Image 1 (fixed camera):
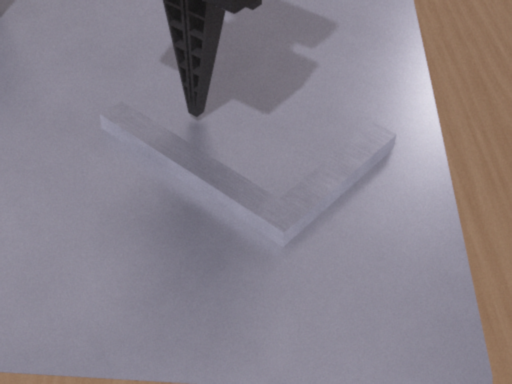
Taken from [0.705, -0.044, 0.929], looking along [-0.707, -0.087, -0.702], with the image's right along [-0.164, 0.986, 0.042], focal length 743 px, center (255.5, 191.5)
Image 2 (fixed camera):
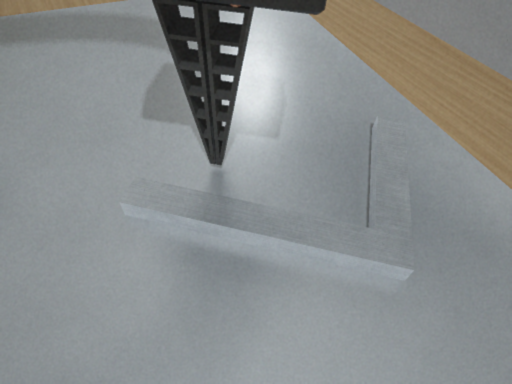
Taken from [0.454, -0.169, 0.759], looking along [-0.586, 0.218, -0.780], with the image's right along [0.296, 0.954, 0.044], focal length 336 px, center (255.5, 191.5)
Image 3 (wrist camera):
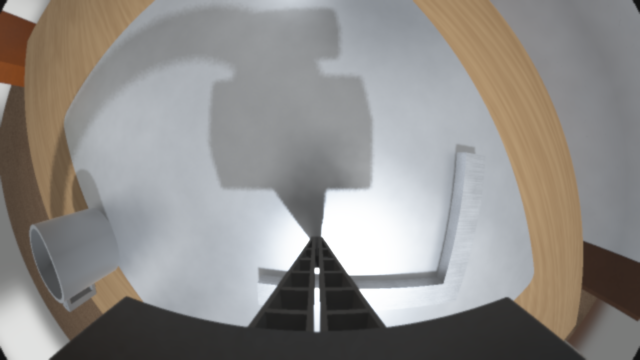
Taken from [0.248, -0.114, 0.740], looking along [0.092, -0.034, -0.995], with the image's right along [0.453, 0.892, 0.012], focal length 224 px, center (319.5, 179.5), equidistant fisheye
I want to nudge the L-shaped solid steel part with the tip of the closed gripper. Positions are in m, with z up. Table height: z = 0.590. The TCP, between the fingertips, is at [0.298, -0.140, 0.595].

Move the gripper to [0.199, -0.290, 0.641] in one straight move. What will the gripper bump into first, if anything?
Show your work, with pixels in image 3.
Path of the gripper's tip: [317, 241] to [82, 215]
Height above the table: 0.005 m to 0.051 m
Nothing is in the way.
Answer: Nothing

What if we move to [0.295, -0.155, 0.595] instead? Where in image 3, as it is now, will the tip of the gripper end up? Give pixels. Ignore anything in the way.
[296, 246]
